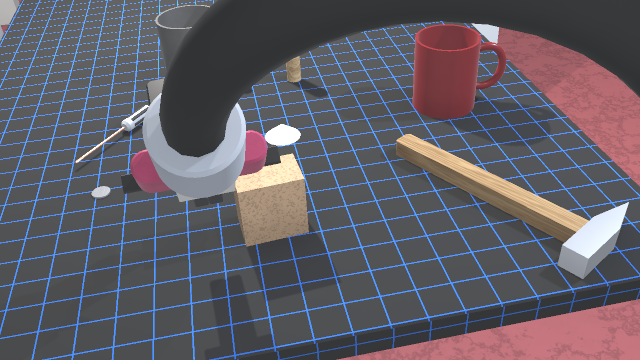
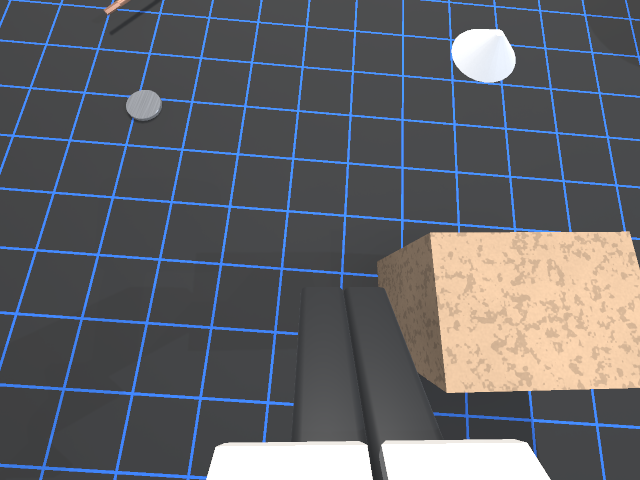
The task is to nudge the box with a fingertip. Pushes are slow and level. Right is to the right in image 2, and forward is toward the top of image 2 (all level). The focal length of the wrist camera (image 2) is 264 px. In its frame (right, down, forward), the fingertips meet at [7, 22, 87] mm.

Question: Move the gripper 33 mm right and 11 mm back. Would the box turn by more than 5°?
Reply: Yes

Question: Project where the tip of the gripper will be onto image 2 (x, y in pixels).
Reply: [443, 340]

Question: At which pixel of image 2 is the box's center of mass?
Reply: [475, 303]
